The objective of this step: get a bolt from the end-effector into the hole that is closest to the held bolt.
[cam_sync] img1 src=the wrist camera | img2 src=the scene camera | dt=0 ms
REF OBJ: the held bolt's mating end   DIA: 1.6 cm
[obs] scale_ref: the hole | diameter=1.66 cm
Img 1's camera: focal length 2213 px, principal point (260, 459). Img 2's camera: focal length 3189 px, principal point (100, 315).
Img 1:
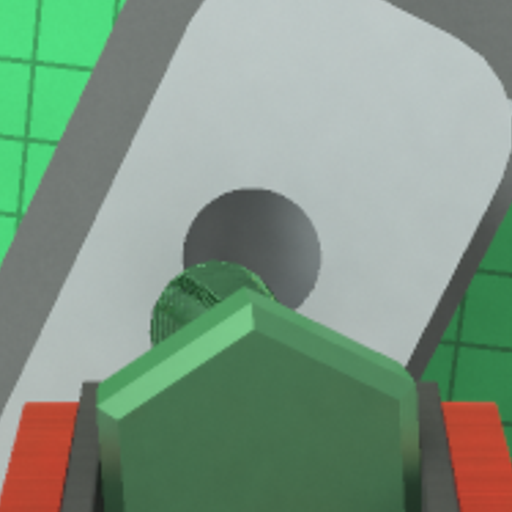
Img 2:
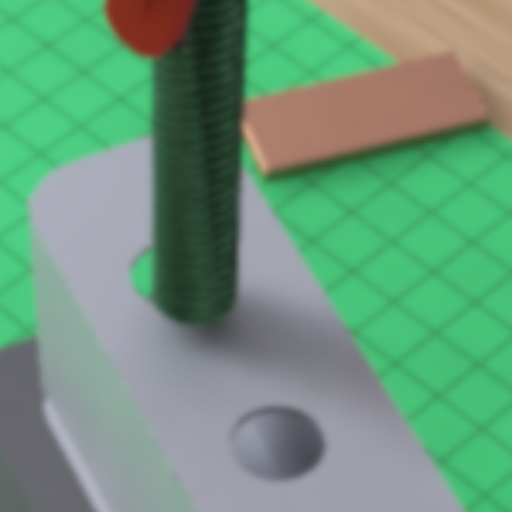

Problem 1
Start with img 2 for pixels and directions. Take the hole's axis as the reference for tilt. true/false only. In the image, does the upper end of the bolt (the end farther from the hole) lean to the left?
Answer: false
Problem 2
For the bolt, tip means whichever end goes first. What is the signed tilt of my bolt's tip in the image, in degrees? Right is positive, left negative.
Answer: -1.6°
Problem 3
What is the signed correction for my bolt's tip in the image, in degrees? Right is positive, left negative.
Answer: 1.6°
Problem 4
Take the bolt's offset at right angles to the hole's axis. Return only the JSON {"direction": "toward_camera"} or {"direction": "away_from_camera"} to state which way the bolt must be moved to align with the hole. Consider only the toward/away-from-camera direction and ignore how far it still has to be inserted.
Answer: {"direction": "away_from_camera"}
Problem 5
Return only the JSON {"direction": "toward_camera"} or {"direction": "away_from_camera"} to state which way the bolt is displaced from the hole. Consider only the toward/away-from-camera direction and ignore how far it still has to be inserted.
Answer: {"direction": "toward_camera"}
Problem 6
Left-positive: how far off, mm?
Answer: -3.2 mm
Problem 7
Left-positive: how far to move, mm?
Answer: 3.2 mm
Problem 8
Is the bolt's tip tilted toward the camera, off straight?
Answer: Yes.
